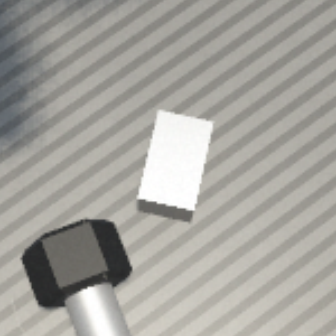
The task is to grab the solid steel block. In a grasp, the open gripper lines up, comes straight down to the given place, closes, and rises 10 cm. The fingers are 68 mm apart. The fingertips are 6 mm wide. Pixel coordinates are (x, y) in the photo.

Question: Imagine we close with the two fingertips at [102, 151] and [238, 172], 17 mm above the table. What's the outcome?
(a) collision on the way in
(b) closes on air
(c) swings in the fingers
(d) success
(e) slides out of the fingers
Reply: d
